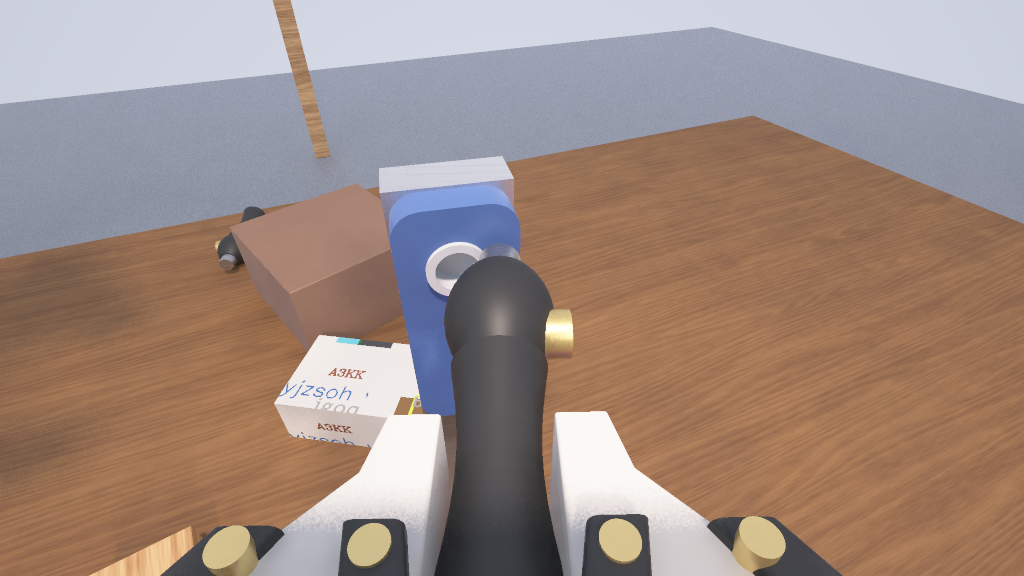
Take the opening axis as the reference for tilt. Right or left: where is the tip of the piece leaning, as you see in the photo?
right
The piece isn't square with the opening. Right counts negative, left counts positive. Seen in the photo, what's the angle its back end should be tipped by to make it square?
-12.0°
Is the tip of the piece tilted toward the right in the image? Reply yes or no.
yes
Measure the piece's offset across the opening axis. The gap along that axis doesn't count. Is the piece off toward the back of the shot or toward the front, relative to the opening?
Toward the front
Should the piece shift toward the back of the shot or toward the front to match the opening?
Toward the back
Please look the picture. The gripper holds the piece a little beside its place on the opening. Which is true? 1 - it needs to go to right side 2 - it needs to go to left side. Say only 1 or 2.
2
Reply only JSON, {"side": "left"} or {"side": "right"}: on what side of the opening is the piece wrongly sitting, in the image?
{"side": "right"}
